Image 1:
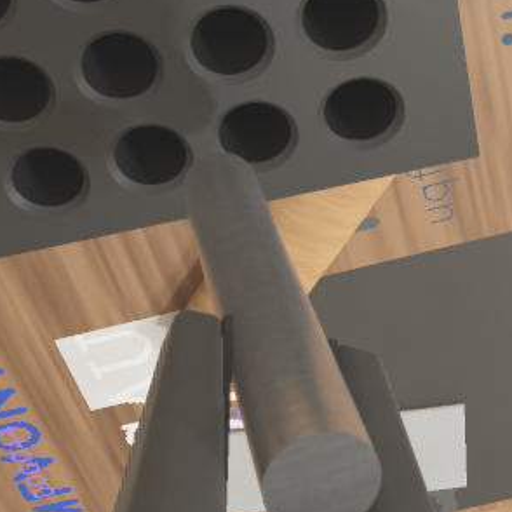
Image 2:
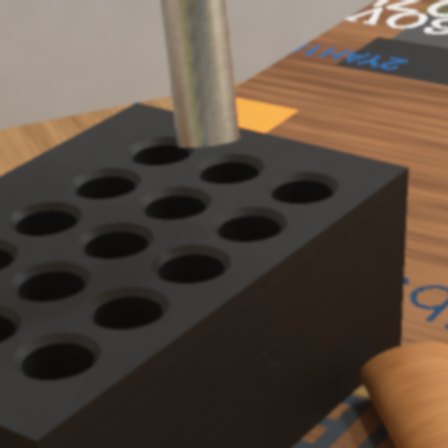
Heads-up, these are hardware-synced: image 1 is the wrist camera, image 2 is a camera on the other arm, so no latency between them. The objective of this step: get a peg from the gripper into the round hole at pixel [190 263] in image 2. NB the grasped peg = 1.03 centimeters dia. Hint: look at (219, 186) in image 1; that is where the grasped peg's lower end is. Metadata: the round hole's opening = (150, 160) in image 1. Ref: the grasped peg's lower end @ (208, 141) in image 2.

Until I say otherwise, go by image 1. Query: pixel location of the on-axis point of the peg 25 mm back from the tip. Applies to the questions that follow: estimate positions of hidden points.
(248, 270)
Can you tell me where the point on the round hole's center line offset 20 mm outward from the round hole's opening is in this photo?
(144, 244)
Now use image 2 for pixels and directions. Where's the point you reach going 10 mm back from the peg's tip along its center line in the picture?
(201, 76)
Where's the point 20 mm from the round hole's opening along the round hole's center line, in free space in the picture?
(180, 145)
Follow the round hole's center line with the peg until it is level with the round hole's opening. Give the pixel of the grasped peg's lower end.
(214, 230)
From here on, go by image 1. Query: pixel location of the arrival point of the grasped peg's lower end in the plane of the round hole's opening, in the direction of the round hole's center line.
(217, 124)
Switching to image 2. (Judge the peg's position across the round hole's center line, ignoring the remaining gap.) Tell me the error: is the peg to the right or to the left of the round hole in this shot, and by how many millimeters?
To the right, 4.5 millimeters
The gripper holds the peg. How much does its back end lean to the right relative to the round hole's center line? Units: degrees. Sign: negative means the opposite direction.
-2
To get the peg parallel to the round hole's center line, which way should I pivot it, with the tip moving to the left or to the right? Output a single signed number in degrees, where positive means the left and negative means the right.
2
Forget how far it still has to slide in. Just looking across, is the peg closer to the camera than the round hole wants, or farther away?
farther away
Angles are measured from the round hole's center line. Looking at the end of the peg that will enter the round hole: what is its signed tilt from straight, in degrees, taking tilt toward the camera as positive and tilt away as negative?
15°
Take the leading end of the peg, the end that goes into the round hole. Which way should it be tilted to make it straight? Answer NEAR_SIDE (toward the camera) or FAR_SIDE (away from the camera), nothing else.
FAR_SIDE
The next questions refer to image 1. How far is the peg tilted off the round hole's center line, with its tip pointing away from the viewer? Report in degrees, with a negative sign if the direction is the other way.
14
